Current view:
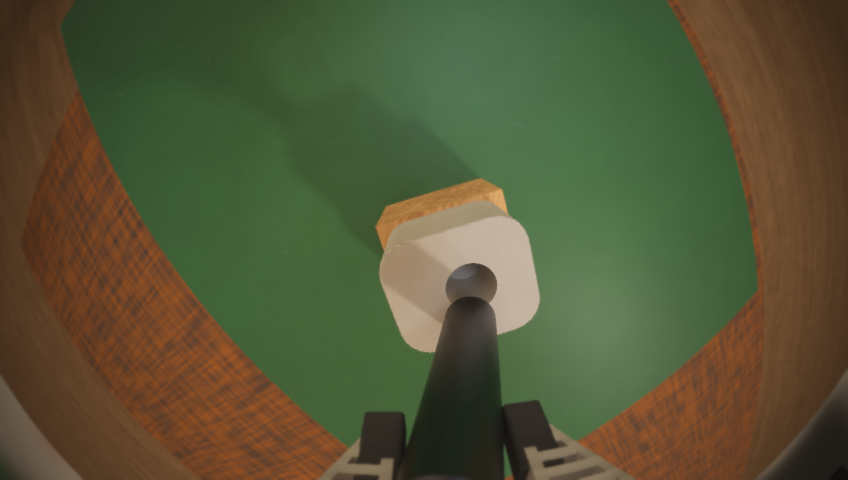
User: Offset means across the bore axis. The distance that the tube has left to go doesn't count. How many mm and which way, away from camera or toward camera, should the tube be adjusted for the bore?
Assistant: 9.3 mm toward the camera.
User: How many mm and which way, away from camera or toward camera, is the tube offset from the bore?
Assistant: 9.3 mm away from the camera.
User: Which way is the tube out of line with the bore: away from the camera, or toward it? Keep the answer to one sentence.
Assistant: It is out of line away from the camera.
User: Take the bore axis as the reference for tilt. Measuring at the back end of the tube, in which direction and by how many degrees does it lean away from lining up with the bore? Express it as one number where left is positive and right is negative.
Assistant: +8.2°
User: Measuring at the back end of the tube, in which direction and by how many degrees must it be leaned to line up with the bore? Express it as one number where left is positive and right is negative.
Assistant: -8.2°
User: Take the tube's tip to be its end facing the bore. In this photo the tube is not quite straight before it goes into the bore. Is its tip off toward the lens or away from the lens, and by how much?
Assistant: Away from the lens, 8.5°
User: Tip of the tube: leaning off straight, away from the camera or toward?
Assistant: Away
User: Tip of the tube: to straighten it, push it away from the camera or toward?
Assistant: Toward
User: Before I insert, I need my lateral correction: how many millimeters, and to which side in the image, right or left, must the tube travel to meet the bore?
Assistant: 3.7 mm, right
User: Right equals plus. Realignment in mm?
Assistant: 3.7 mm
